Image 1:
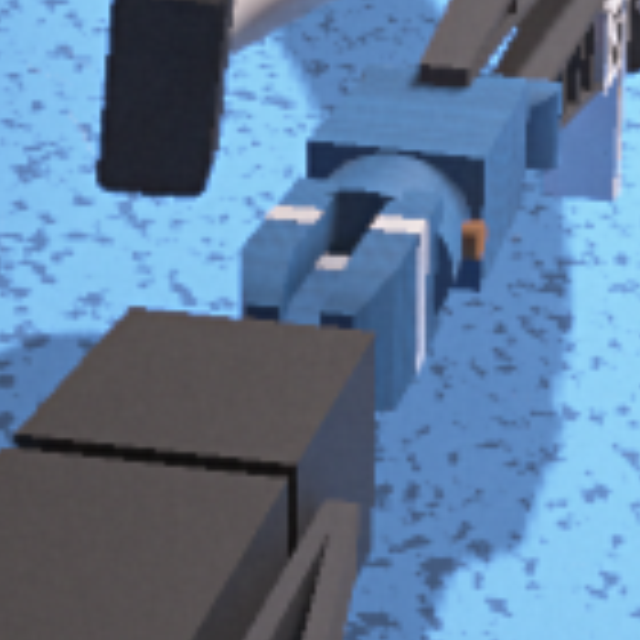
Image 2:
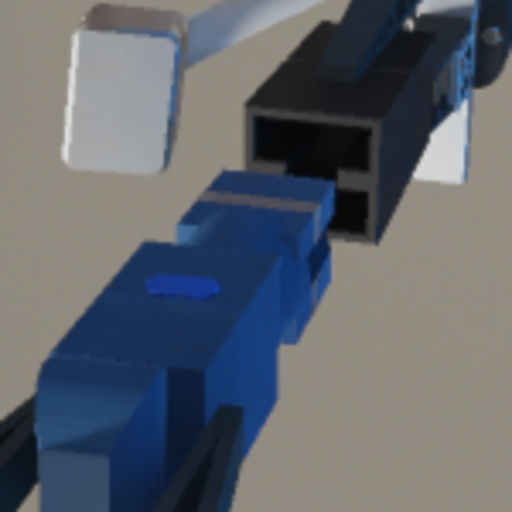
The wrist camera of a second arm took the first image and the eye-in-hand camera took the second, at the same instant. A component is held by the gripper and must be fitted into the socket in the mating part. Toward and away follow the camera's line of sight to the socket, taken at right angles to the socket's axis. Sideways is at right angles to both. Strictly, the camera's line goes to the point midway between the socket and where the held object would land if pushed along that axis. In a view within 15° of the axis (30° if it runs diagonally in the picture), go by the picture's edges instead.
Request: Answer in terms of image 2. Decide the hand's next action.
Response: It's lined up and straight, so slide it straight in.
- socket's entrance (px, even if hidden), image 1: [255, 425]
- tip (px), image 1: [299, 358]
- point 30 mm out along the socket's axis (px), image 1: [360, 268]
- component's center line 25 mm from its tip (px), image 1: [377, 241]
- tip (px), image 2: [289, 208]
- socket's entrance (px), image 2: [311, 176]
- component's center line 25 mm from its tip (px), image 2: [229, 295]
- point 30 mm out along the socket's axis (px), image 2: [246, 271]
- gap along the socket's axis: 1.2 cm
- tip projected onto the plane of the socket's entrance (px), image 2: [311, 175]
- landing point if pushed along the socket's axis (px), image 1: [254, 425]
